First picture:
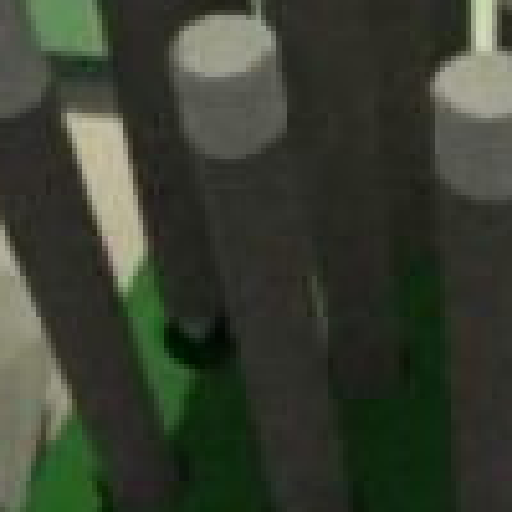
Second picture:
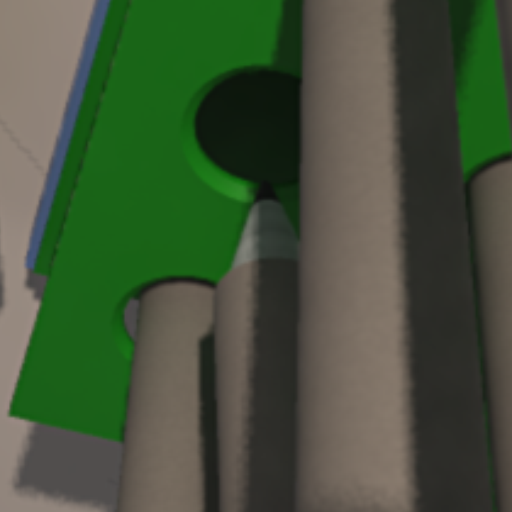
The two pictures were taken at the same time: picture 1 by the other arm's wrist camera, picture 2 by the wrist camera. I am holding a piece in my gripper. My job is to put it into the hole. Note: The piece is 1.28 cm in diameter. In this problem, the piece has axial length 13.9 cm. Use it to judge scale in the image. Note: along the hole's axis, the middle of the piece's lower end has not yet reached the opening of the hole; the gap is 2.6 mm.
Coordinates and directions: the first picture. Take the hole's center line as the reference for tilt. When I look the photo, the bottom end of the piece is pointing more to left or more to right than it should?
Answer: left
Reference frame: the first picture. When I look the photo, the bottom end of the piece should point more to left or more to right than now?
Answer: right
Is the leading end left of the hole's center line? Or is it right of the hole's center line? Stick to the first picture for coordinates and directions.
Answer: left
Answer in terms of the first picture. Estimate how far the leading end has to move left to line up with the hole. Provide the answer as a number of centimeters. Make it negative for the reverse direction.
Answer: -0.10
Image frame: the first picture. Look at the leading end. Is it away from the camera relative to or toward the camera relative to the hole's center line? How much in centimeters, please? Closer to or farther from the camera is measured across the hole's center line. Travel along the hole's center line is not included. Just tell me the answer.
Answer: toward, 0.45 cm
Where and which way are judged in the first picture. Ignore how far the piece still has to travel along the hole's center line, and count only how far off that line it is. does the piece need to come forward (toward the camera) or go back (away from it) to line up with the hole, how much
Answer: back, 4.5 mm
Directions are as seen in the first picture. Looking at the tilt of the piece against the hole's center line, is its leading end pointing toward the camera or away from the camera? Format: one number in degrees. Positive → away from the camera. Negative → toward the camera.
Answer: 5
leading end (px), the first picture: [201, 342]
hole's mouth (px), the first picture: [203, 331]
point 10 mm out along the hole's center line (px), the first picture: [195, 299]
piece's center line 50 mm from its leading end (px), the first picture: [173, 178]
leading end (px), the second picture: [265, 185]
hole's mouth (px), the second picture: [265, 137]
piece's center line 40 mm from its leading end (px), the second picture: [283, 465]
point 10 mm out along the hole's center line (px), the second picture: [263, 195]
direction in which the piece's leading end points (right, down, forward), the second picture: [-0.07, -0.83, 0.56]
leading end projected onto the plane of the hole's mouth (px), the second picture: [266, 170]
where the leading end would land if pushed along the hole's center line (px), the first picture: [203, 350]
